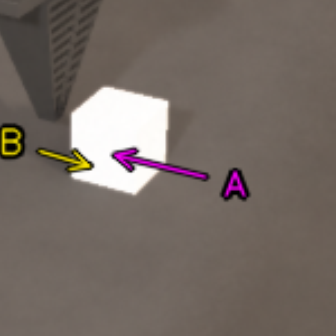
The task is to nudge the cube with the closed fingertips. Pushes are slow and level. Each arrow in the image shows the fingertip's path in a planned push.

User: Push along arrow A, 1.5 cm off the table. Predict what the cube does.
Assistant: It slides, and turns clockwise by about 25° (seen from above).

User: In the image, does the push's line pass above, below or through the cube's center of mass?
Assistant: Below it

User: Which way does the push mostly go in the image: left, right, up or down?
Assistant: left

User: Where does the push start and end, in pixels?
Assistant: From (205, 176) to (115, 155)
